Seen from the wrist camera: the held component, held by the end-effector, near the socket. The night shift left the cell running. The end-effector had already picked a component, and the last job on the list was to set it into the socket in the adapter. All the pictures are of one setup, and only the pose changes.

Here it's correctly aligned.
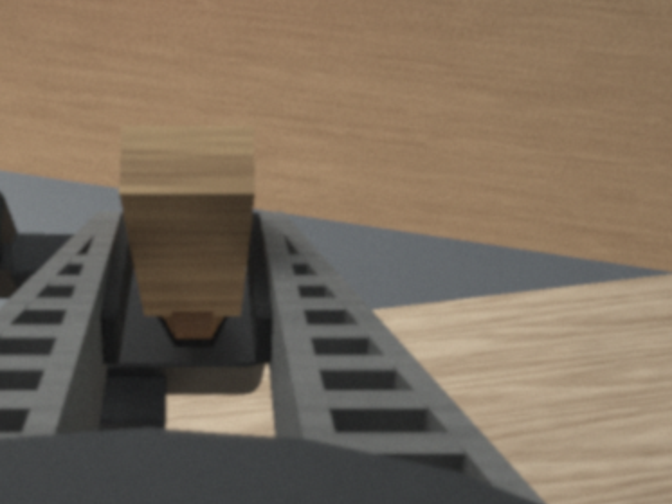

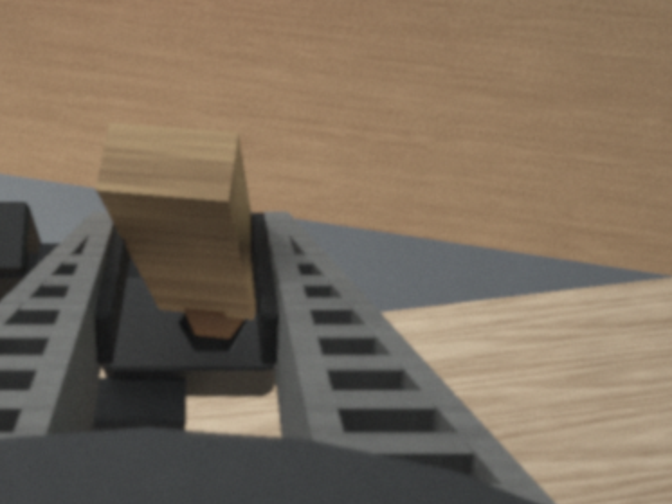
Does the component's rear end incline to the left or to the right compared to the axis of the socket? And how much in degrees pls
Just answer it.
left, 6°

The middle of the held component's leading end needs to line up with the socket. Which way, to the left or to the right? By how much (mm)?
left, 1 mm

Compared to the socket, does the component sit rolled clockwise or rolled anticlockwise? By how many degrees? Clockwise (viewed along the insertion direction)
clockwise, 8°
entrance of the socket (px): (212, 323)

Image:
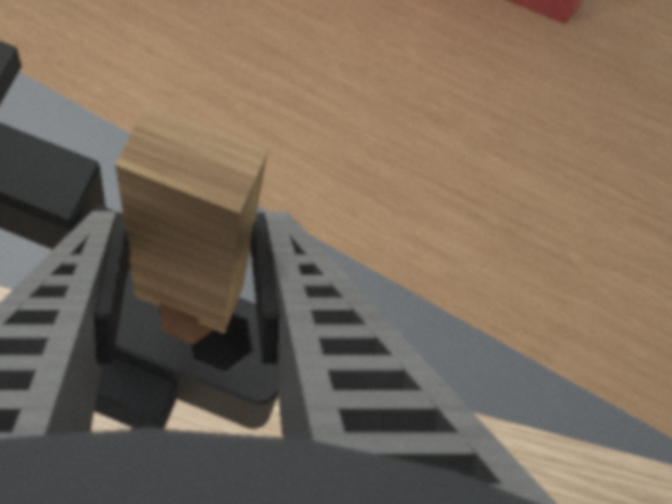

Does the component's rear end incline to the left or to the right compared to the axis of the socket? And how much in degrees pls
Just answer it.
right, 1°

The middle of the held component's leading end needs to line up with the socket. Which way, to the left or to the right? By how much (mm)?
right, 7 mm

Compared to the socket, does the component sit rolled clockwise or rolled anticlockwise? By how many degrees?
0°
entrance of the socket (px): (220, 339)

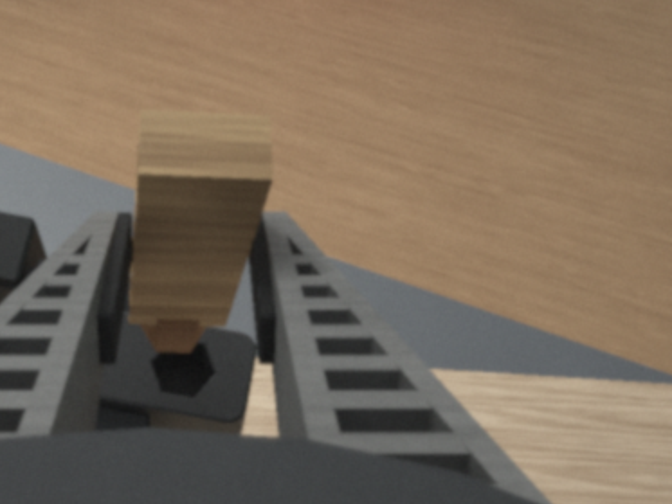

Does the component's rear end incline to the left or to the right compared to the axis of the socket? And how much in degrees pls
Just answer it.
right, 6°

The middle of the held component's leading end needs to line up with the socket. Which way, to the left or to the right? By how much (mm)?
right, 2 mm

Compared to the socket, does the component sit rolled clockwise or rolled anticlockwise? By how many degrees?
anticlockwise, 11°
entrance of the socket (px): (183, 367)

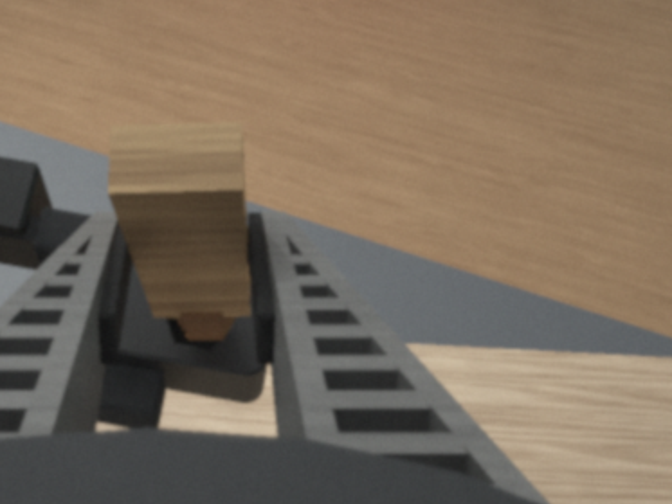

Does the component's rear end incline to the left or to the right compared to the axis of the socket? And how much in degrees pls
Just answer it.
left, 2°

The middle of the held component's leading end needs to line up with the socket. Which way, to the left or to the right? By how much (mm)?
left, 2 mm

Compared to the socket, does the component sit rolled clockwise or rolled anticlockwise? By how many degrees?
anticlockwise, 11°
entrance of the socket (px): (198, 317)

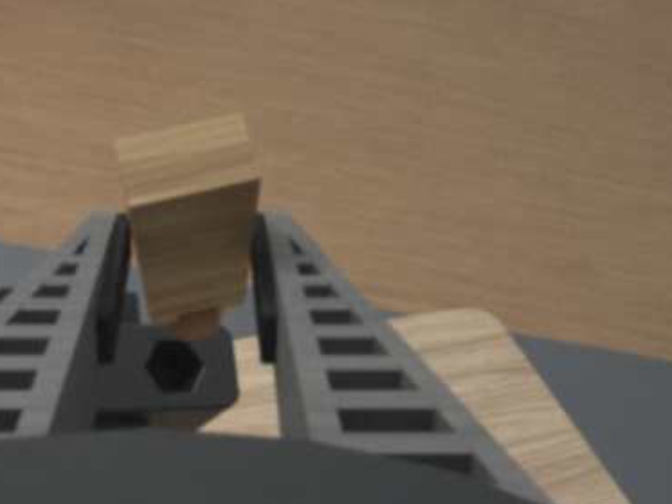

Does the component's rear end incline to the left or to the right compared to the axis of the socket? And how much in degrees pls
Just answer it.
left, 19°

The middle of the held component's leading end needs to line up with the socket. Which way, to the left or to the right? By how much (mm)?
right, 5 mm

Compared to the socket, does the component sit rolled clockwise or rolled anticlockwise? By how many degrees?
anticlockwise, 7°
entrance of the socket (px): (175, 366)

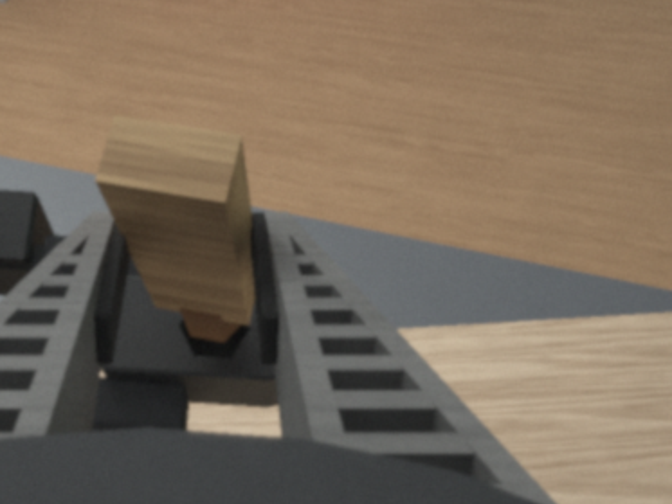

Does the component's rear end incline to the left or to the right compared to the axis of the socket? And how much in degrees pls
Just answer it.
left, 2°

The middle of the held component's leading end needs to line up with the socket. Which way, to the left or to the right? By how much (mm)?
0 mm

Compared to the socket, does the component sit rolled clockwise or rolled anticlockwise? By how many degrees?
clockwise, 9°
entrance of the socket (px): (214, 327)

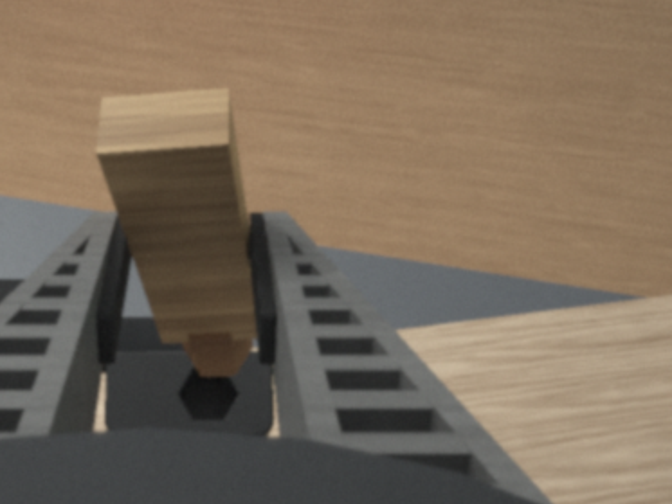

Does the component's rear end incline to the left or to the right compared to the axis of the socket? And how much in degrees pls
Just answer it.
left, 8°

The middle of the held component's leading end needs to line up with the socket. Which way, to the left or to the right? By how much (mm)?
left, 2 mm

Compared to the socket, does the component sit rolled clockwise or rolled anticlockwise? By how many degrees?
0°
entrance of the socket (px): (208, 393)
